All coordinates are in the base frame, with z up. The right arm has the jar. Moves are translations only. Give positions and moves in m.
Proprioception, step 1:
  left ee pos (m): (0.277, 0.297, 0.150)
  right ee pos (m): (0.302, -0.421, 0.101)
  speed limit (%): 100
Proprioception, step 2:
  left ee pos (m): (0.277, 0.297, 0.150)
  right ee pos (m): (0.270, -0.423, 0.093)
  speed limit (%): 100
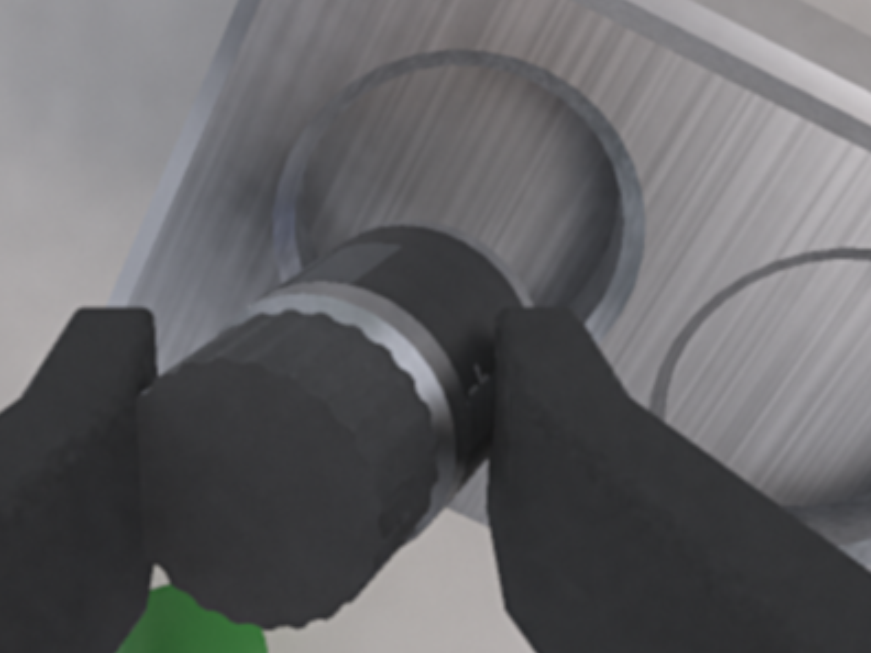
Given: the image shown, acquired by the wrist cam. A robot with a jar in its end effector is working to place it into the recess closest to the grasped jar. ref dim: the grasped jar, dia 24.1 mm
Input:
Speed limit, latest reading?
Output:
100%

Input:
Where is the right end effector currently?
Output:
(0.270, -0.423, 0.093)
